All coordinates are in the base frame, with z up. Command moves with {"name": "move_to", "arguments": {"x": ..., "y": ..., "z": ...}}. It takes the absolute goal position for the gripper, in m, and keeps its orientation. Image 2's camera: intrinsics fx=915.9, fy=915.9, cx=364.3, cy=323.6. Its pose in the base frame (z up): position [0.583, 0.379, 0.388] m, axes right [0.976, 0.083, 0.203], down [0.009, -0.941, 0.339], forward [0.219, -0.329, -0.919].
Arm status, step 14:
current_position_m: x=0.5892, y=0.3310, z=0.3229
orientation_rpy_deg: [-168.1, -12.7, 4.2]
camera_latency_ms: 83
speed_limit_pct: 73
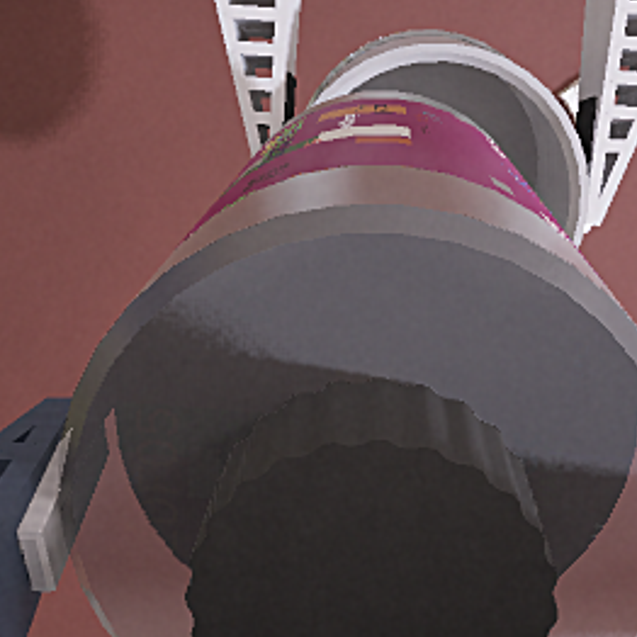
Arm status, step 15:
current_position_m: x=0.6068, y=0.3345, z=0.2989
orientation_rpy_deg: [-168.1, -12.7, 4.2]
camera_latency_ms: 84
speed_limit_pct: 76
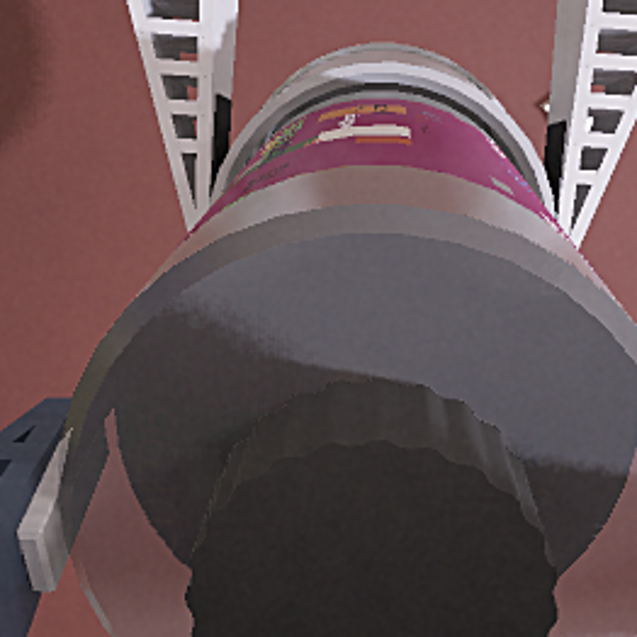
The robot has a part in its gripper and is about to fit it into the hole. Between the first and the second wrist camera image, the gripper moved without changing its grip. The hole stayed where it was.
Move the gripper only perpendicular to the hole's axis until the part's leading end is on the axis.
{"name": "move_to", "arguments": {"x": 0.6071, "y": 0.3341, "z": 0.2990}}
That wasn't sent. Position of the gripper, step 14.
x=0.5892, y=0.3310, z=0.3229
